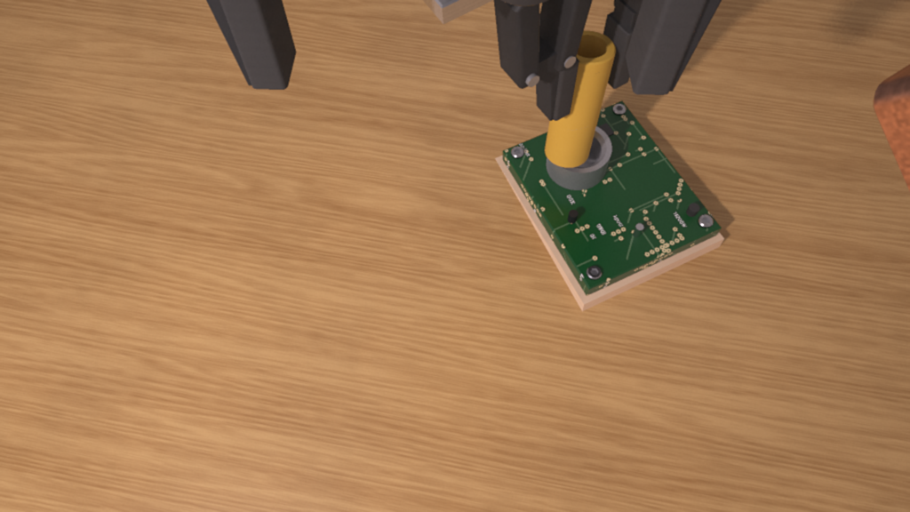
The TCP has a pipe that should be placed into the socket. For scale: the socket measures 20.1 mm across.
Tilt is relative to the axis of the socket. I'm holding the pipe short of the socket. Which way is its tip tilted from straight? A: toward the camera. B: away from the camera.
A
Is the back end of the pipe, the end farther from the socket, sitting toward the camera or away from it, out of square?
Away from it
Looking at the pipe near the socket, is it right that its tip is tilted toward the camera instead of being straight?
Yes
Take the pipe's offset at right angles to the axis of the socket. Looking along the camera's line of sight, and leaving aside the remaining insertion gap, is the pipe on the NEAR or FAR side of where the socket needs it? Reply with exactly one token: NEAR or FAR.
NEAR
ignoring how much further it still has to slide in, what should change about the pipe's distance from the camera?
make it farther
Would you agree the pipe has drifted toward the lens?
Yes
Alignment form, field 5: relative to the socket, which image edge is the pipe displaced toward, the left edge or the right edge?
Left edge
